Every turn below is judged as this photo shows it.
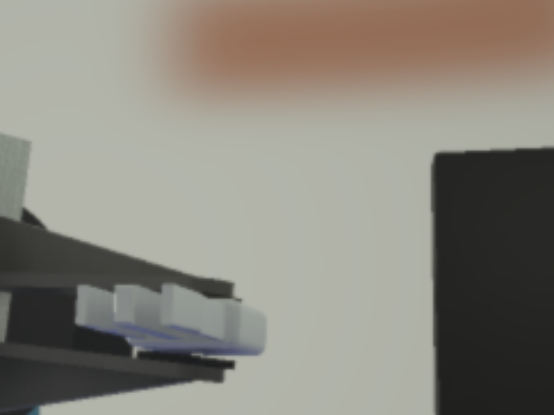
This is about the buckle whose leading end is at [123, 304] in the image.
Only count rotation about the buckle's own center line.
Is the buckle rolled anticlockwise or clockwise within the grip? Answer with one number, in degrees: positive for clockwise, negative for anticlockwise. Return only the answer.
-5.1

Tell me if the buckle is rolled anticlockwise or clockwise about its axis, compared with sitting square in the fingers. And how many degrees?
anticlockwise, 5.1°
